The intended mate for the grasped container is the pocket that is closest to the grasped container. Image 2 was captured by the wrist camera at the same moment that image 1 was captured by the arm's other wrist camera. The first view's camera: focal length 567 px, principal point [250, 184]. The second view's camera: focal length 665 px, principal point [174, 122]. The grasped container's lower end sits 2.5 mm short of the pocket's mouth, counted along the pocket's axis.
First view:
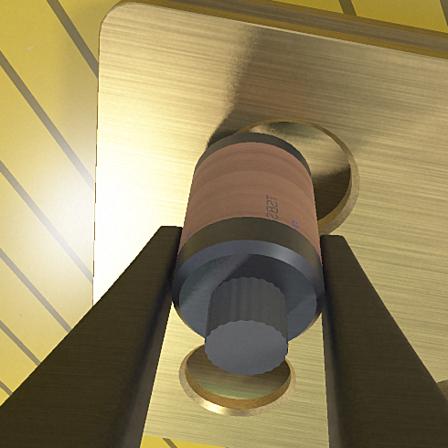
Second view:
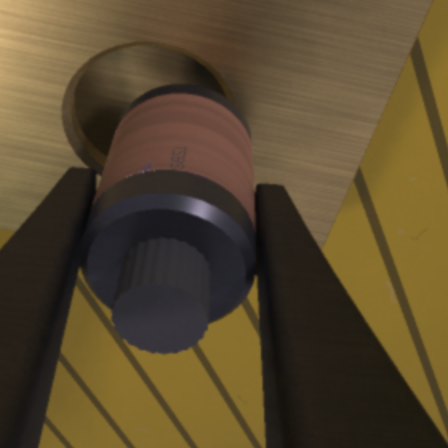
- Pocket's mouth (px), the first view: [283, 186]
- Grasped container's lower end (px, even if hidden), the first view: [252, 180]
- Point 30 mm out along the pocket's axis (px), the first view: [282, 250]
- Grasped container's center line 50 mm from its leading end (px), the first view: [247, 308]
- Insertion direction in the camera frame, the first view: [0.06, -0.53, 0.84]
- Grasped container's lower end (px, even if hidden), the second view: [183, 140]
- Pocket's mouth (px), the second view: [149, 121]
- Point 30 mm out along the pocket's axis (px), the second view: [137, 195]
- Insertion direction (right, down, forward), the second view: [0.06, -0.53, 0.84]
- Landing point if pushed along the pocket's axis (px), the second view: [184, 135]
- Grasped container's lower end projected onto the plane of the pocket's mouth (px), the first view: [252, 175]

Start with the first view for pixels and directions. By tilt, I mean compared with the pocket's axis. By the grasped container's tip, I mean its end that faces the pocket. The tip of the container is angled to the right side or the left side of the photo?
It is angled to the left side.

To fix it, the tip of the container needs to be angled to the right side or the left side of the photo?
It needs to be angled to the right side.

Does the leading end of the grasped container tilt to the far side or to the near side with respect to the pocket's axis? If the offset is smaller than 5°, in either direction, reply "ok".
ok

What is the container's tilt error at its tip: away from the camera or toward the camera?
The tip is off by 2.6° toward the camera.

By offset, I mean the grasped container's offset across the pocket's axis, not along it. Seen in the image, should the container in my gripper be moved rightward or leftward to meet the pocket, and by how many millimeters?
Rightward, 9.2 mm

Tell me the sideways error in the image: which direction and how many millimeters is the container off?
Left, 9.2 mm

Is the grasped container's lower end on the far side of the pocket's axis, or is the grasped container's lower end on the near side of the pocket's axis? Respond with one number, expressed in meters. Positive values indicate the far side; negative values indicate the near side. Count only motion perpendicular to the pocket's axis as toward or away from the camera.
-0.0033

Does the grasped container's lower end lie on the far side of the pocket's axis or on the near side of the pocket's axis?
Near side

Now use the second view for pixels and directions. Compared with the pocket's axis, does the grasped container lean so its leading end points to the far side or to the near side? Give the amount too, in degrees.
Far side, 2.5°

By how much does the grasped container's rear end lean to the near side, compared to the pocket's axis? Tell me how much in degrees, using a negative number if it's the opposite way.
2.5
